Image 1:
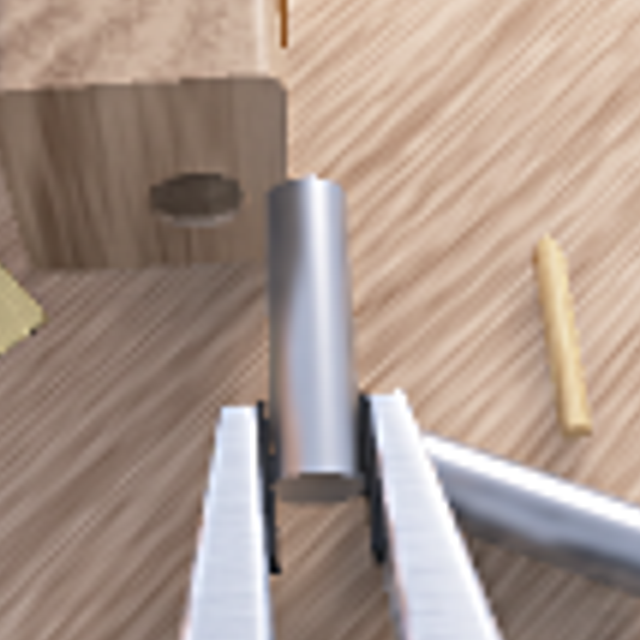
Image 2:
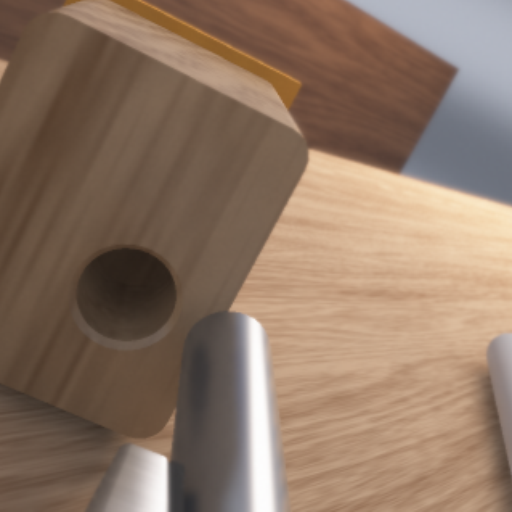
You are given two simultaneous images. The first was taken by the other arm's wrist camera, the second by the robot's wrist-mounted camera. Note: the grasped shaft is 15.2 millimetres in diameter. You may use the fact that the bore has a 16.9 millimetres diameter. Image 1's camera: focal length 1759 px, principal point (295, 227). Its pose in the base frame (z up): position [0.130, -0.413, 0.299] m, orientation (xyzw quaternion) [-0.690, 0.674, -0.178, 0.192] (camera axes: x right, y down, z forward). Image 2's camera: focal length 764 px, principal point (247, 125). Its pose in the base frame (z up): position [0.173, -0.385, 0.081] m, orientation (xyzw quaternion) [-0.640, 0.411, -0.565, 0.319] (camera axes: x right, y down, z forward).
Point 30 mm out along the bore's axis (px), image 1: (205, 349)
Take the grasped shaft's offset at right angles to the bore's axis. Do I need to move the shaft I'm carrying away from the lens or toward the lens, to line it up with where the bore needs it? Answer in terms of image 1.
I need to move it toward the lens.
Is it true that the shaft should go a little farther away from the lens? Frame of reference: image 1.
No
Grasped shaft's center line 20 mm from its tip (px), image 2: (227, 418)
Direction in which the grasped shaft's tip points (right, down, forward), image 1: [-0.03, -0.86, 0.51]
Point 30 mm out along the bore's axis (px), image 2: (104, 397)
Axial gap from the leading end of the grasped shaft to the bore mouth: 0.5 mm
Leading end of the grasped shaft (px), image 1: (306, 199)
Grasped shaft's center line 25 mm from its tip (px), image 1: (311, 321)
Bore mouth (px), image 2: (126, 298)
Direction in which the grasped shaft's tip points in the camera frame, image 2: [-0.03, -0.19, 0.98]
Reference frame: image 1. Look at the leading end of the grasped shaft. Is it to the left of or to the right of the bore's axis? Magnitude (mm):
Right, 19.8 mm
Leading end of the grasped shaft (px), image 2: (227, 352)
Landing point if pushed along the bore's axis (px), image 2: (227, 351)
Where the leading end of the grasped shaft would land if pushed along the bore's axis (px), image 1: (306, 197)
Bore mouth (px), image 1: (197, 201)
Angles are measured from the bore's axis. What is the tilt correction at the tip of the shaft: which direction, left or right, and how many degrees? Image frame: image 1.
Left, 2°
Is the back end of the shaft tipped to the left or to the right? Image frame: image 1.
left
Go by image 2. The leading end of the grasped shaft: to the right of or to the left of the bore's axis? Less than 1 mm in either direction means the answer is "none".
Right
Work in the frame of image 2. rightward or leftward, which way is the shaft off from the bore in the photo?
rightward
